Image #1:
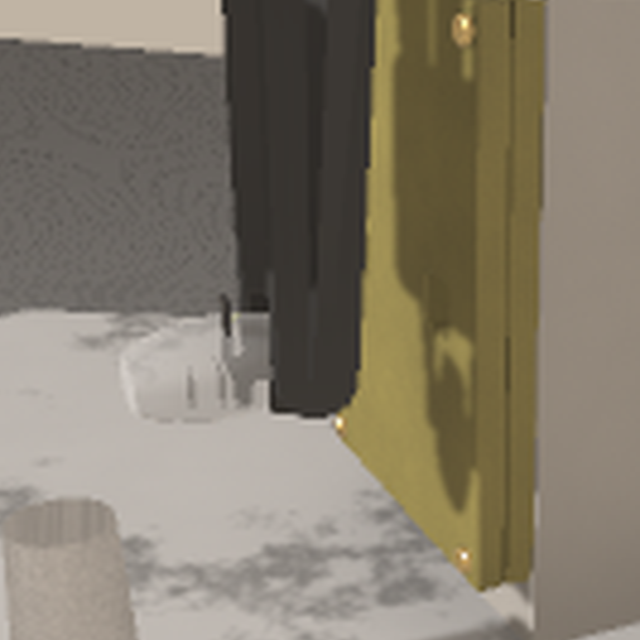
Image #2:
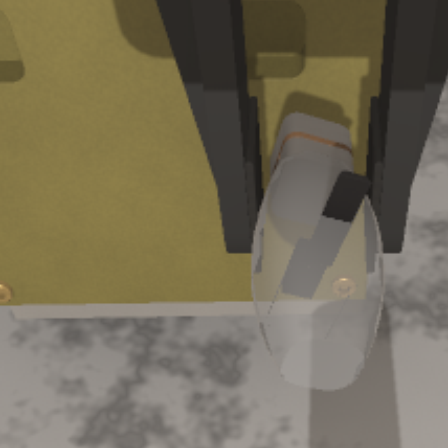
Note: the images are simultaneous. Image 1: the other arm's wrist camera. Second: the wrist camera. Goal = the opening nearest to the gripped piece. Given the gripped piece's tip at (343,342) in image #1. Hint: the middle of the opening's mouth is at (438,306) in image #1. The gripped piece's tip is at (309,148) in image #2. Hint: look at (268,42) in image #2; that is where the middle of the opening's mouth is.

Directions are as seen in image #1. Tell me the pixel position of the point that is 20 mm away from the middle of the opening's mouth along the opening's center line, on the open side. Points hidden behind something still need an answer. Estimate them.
(348,318)

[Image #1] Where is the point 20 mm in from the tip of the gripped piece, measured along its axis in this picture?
(246,361)

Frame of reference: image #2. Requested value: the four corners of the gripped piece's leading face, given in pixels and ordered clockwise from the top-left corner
(287,109), (352,128), (329,183), (268,167)

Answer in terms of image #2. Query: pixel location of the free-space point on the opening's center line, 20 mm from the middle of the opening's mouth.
(267,119)

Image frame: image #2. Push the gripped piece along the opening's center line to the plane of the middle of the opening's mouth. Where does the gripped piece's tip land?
(306,57)

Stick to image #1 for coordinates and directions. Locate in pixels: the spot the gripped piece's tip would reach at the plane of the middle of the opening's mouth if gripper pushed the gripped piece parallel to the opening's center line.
(450,327)

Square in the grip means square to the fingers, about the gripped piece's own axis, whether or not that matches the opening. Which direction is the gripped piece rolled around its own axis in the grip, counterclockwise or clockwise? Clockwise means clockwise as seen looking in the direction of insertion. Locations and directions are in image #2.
clockwise

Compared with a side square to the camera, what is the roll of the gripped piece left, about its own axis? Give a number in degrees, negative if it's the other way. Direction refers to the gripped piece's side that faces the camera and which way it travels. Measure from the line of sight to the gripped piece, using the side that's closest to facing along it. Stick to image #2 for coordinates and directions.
-22

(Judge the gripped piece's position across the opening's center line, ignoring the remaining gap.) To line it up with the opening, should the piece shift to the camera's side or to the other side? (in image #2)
the camera's side

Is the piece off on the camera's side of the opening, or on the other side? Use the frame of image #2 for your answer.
the other side

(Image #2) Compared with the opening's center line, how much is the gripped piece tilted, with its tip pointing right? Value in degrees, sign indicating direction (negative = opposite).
-1

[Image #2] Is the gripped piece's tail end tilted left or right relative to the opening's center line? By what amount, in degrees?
right, 1°

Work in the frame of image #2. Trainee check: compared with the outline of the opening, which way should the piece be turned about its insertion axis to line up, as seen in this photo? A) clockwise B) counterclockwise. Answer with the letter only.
B

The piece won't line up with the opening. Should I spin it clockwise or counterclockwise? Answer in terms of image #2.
Spin it 19° counterclockwise.

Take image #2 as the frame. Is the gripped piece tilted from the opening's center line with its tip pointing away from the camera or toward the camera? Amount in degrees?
toward, 3°

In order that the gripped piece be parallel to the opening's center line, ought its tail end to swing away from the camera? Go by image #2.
no

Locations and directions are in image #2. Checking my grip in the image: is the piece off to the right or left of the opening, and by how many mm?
Right, 6.6 mm

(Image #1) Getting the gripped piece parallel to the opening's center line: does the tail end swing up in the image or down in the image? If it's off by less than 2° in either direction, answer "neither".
up

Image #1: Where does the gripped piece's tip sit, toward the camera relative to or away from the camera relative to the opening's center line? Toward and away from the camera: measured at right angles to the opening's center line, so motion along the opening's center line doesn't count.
toward

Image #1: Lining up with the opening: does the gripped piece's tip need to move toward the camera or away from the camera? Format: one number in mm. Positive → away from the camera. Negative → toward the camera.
+5.3
